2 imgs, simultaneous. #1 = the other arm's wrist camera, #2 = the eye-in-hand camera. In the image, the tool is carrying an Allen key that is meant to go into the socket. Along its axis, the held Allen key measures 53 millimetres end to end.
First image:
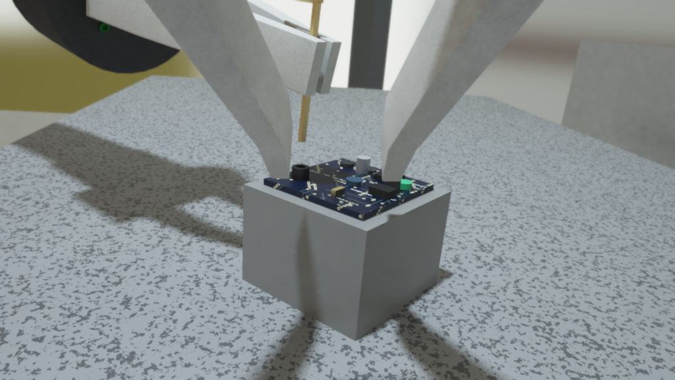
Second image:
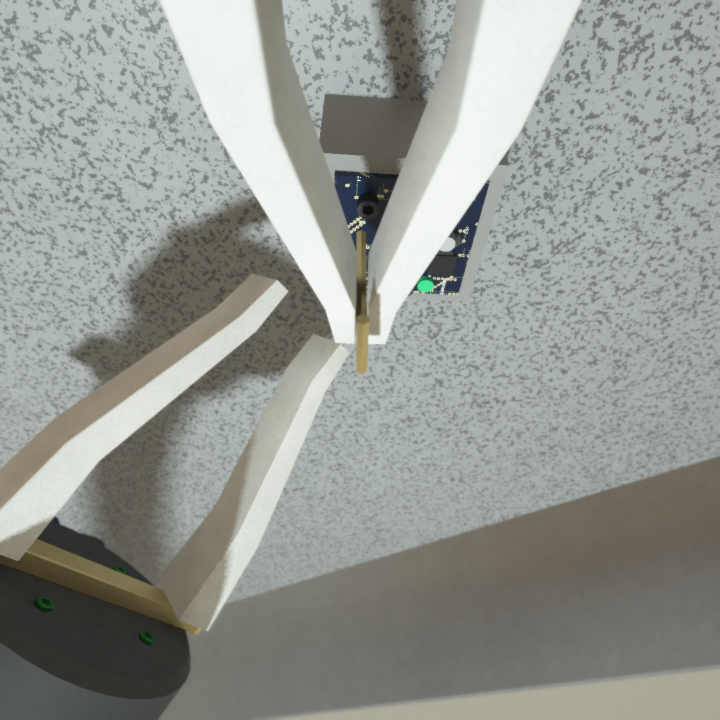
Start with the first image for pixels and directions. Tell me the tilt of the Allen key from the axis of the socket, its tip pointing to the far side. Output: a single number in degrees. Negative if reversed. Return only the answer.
2
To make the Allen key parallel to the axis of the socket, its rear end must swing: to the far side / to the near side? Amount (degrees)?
Far side, 2°
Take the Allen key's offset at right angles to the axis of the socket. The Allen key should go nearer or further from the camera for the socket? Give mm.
Further, 2 mm.
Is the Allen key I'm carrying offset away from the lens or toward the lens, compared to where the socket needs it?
It's offset toward the lens.
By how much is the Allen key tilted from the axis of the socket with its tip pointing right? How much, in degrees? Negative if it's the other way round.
-3
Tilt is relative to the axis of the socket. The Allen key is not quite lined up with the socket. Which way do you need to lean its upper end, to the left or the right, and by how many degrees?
To the left, 3°
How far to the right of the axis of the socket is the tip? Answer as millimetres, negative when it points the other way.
0
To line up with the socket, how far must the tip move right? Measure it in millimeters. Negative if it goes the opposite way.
0
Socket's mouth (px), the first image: (300, 166)
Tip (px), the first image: (301, 141)
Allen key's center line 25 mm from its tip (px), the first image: (308, 76)
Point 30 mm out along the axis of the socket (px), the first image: (304, 90)
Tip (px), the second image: (361, 233)
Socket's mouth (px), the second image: (367, 210)
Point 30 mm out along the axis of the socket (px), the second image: (367, 269)
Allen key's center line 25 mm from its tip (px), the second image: (361, 290)
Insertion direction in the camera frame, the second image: [0.01, -0.76, 0.65]
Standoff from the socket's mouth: 11 mm
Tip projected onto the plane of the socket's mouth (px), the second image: (361, 213)
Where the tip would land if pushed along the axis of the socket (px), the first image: (300, 168)
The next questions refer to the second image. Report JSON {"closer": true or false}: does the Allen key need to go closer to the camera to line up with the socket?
{"closer": true}
